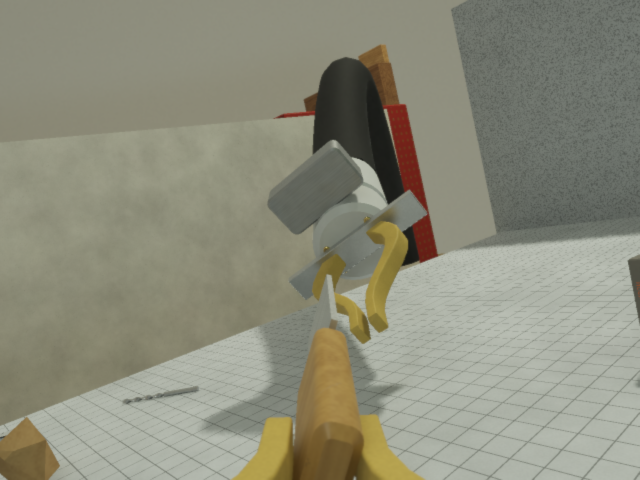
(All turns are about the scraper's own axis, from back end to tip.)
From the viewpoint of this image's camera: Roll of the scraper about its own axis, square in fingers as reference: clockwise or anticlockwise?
Clockwise
